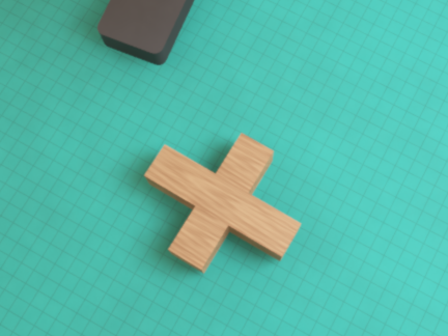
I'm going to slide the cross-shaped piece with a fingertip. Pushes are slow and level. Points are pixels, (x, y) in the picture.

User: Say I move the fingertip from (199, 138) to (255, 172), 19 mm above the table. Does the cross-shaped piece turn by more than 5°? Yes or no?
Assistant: Yes
